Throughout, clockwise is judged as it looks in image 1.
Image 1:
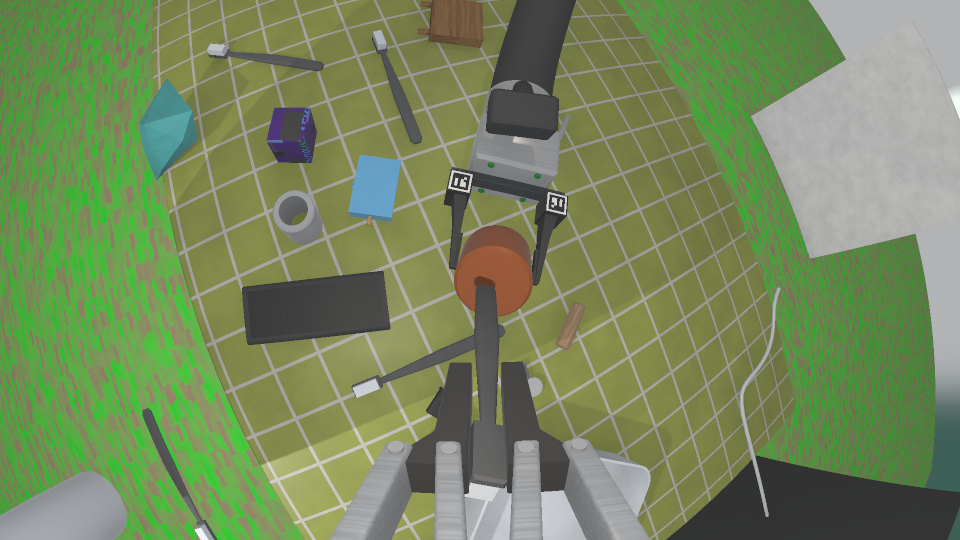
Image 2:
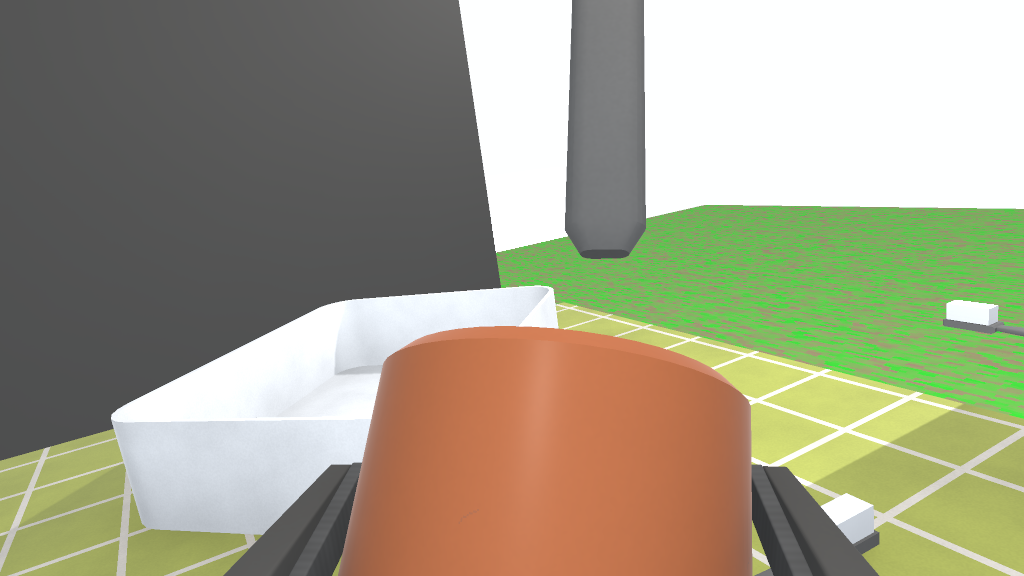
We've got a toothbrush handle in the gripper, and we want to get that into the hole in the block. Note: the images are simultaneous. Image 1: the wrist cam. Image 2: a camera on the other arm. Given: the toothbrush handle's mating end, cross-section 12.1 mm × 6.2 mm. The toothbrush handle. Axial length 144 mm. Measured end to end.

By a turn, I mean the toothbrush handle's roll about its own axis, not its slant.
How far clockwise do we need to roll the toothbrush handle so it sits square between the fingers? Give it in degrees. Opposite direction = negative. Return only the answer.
-18

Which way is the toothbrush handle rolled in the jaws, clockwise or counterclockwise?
Clockwise
